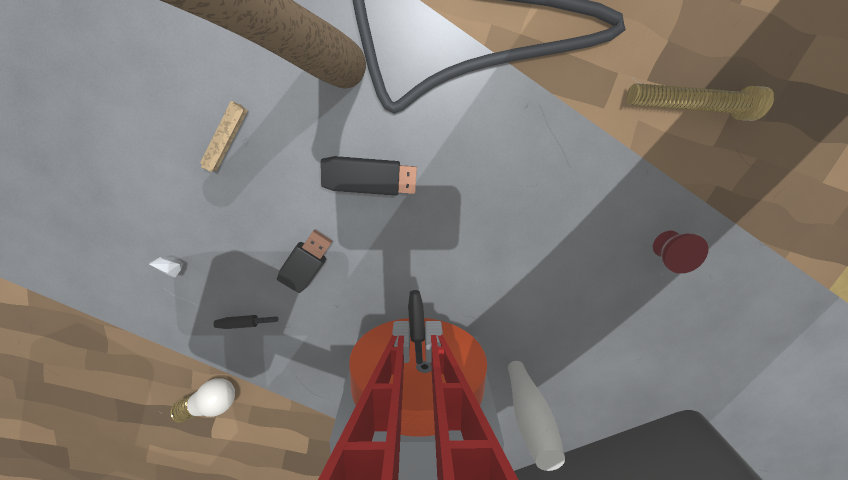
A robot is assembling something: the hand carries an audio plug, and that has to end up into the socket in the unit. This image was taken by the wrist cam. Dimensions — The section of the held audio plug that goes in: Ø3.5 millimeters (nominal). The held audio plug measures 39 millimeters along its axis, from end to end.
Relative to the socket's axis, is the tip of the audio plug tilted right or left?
Right

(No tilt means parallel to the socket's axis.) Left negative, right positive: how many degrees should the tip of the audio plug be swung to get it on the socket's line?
-5°

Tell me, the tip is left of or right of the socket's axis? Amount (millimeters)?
2.6 mm left
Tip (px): (419, 362)
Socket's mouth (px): (424, 366)
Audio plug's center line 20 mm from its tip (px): (417, 327)
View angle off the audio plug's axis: 53°
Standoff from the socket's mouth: 3.1 mm
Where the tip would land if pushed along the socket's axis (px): (419, 367)
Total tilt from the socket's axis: 5°
